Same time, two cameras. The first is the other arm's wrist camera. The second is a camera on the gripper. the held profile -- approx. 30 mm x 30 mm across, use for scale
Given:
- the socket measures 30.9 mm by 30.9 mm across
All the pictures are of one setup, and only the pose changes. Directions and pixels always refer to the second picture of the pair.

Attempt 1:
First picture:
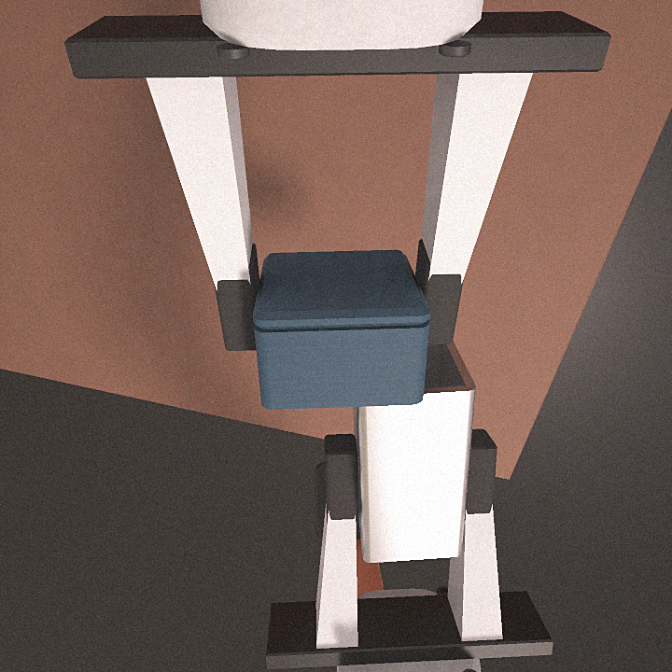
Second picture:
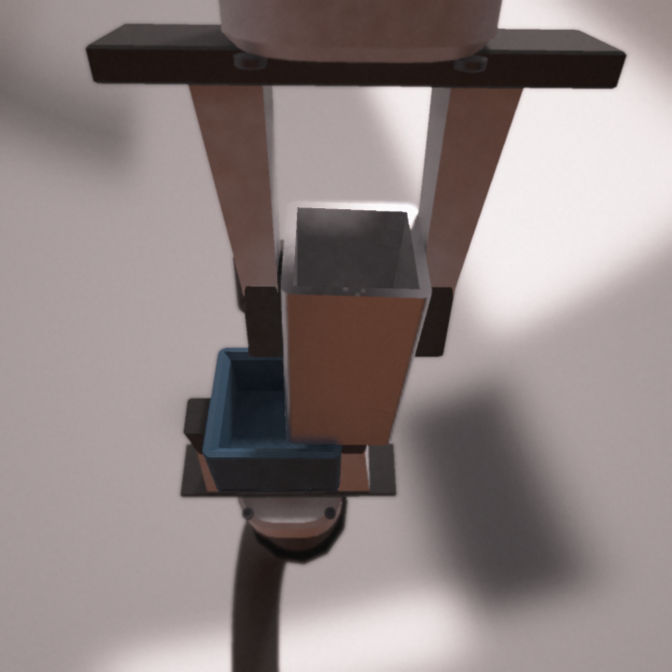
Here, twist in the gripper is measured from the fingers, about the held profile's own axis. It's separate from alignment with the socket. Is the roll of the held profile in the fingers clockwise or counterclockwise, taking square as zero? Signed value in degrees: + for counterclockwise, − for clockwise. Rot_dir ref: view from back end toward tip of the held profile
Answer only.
0
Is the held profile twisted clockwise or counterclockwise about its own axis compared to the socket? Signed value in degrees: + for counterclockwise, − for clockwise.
0
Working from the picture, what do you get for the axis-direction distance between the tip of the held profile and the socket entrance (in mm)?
1 mm

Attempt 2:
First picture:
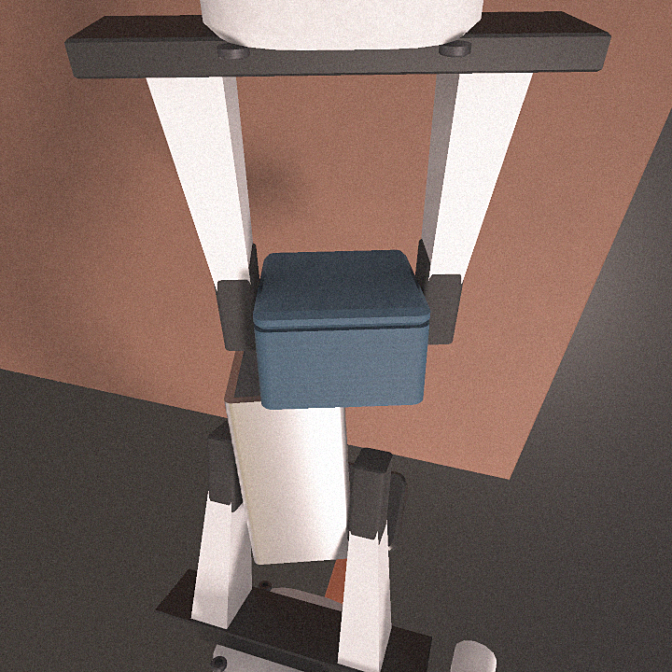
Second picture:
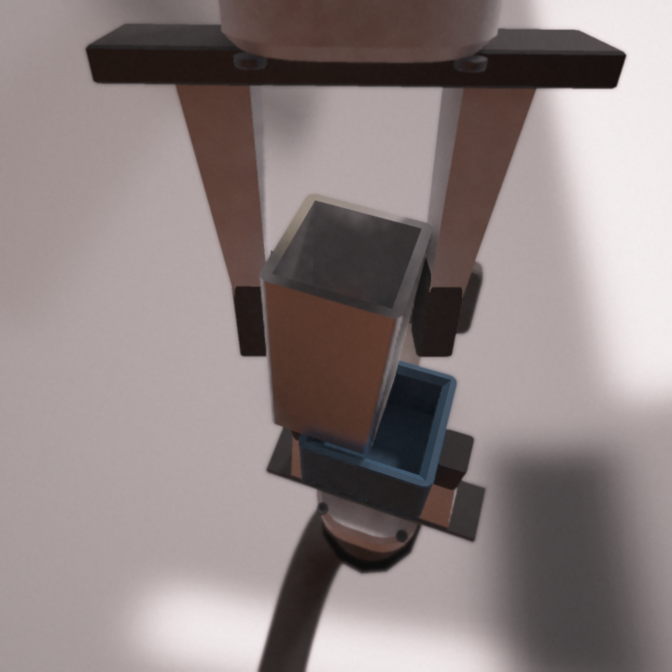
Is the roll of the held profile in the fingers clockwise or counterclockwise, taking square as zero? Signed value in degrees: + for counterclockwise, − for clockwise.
-19
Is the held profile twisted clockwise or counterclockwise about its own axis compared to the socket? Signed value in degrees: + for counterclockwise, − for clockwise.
0
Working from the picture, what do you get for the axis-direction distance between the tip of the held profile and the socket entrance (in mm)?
1 mm

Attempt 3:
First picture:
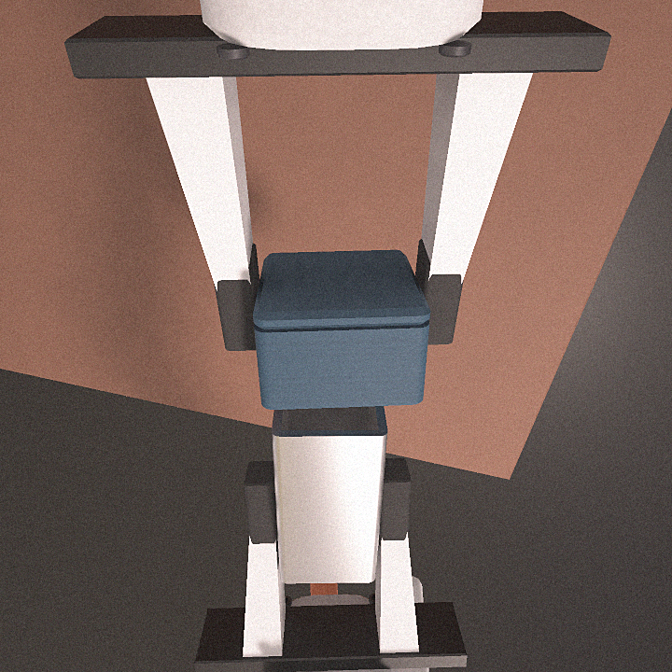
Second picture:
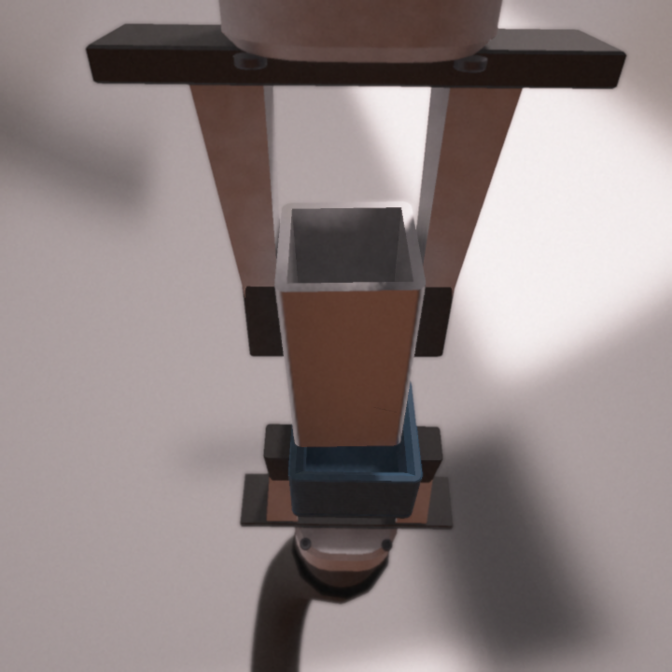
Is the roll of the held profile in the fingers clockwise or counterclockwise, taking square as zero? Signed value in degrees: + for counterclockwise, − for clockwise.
0
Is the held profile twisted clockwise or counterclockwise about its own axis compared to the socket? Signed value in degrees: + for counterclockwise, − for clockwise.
1
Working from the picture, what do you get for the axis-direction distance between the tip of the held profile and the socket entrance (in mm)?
12 mm

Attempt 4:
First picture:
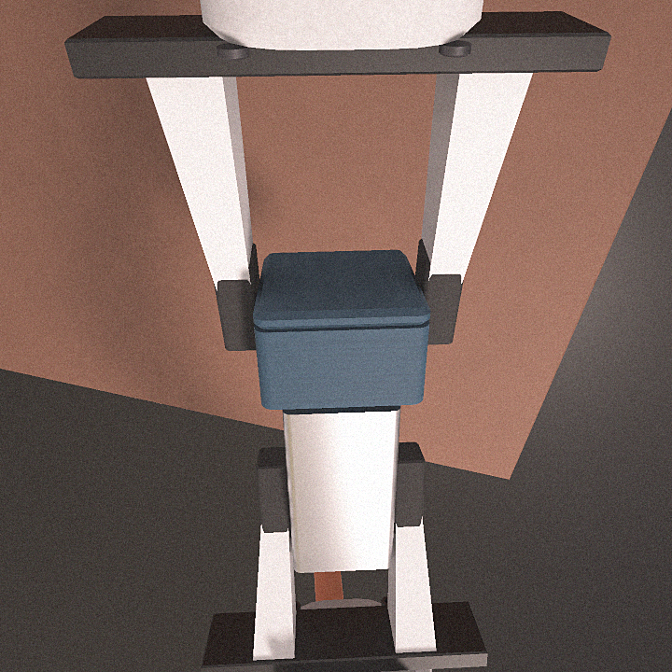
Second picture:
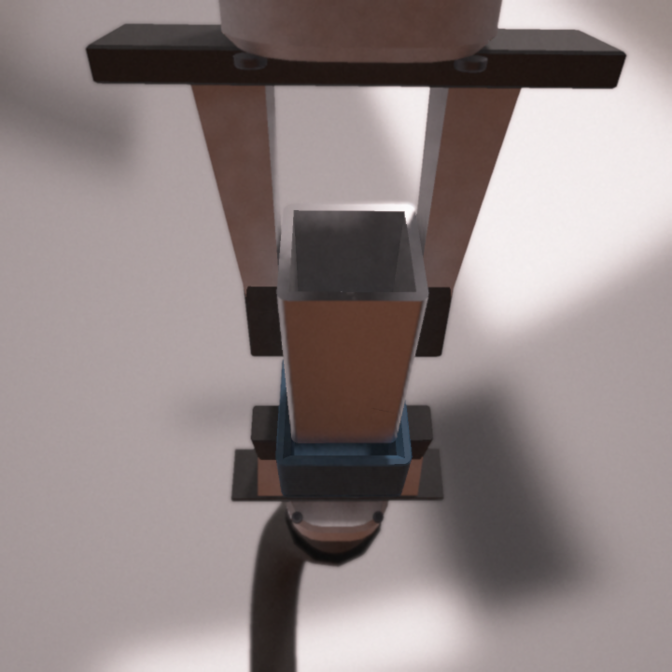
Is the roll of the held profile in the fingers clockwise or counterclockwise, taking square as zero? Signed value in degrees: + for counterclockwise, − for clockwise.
0
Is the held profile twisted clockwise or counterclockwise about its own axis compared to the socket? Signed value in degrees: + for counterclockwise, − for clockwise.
0
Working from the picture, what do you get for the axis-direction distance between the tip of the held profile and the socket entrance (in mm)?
5 mm
